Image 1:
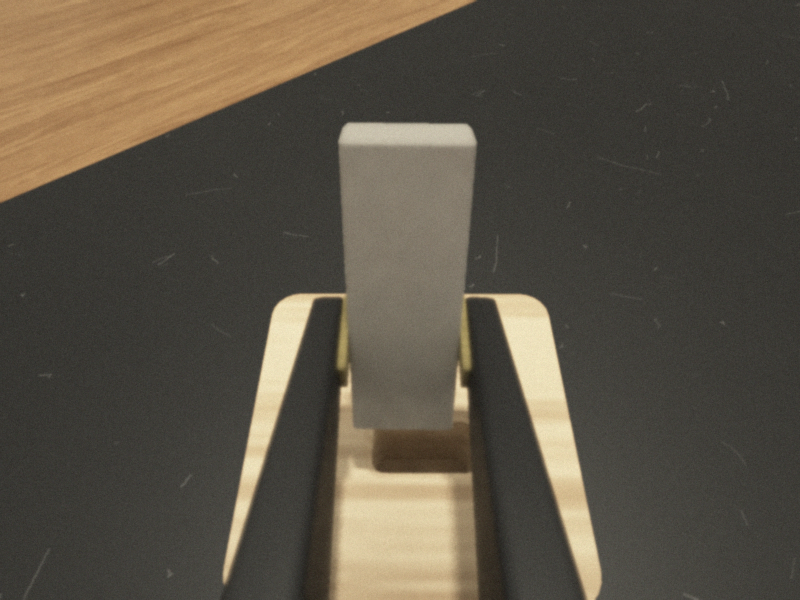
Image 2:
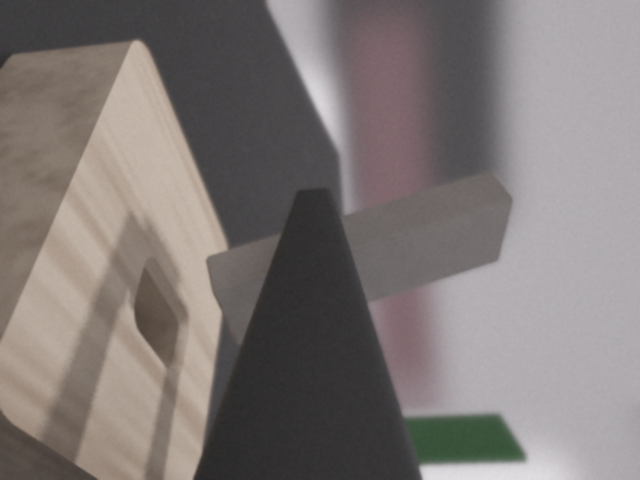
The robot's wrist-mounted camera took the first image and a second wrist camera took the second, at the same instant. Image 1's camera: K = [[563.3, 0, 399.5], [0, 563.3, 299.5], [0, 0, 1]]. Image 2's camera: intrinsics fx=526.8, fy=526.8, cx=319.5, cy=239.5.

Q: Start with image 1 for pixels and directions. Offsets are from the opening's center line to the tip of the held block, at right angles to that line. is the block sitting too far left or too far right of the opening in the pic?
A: too far left
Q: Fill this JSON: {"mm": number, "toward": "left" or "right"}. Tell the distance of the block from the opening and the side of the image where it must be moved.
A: {"mm": 5.1, "toward": "right"}
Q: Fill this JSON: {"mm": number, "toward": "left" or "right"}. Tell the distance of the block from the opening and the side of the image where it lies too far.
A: {"mm": 5.1, "toward": "left"}
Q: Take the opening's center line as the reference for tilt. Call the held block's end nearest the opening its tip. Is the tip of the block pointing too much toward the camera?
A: Yes
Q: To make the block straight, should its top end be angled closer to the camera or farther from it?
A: It should be angled closer to the camera.
